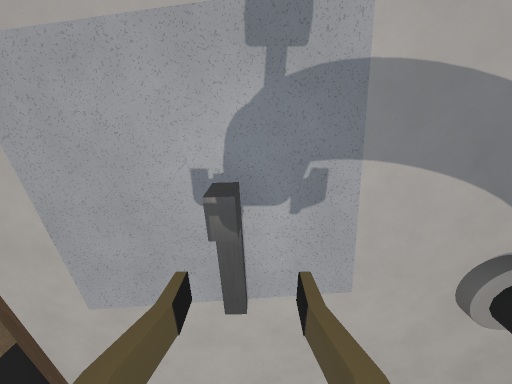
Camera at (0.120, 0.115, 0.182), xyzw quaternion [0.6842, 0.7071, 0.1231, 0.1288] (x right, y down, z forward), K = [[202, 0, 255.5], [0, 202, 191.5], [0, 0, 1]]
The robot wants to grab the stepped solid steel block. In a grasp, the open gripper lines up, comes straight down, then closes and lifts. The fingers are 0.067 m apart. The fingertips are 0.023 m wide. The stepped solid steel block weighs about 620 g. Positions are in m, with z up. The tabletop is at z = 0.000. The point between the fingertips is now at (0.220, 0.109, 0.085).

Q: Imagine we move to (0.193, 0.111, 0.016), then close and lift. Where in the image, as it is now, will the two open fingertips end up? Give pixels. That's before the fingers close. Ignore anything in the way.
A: (213, 203) and (288, 202)

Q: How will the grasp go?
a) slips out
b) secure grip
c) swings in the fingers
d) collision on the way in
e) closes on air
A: d

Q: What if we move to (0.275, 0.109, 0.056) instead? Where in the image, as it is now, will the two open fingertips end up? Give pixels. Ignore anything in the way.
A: (206, 308) and (284, 309)

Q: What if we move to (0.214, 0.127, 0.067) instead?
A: (223, 259) and (319, 259)

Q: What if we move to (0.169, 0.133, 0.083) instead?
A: (227, 212) and (350, 212)

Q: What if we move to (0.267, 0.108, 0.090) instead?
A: (191, 344) and (289, 345)
